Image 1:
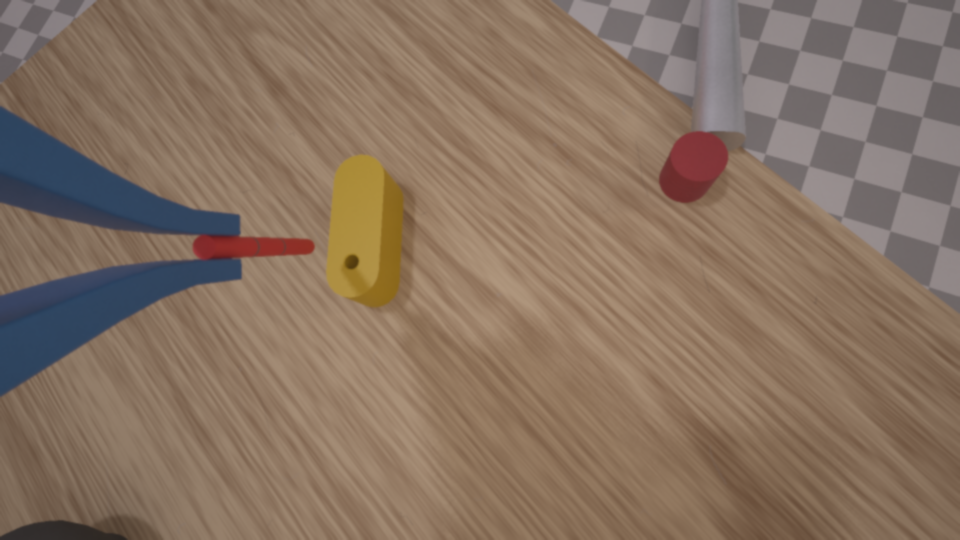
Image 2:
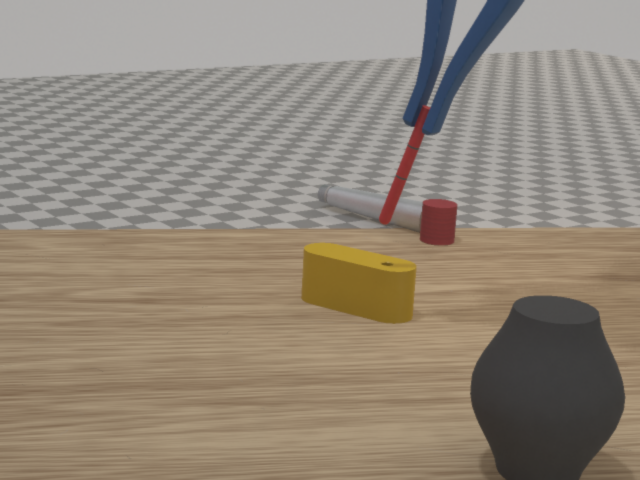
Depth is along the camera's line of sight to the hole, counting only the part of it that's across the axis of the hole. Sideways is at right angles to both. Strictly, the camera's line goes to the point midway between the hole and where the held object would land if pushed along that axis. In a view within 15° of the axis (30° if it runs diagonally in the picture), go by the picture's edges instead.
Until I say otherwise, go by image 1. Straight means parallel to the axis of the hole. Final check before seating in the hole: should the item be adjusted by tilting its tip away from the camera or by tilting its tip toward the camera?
It should be adjusted by tilting its tip 13° toward the camera.
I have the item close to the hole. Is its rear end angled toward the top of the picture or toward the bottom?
Bottom
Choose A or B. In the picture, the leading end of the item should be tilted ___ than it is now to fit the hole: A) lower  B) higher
A
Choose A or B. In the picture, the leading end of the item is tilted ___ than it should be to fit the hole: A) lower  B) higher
B
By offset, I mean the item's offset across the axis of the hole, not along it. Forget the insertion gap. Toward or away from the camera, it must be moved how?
Toward the camera
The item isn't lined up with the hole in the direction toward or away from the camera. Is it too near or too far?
Too far
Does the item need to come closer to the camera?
Yes.
